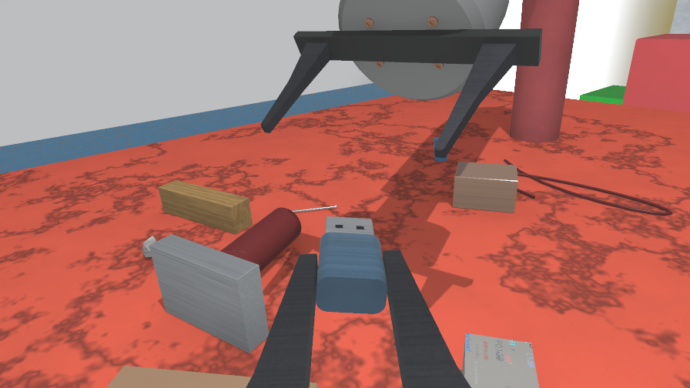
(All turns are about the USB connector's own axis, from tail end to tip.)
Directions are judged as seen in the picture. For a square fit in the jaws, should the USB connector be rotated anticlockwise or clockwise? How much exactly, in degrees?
Anticlockwise, 7°
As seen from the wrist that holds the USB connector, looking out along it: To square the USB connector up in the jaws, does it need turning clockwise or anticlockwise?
Anticlockwise
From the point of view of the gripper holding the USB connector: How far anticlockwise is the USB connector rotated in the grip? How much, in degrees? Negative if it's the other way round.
-7
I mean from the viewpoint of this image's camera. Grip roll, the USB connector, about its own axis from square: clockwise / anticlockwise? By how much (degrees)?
Clockwise, 7°
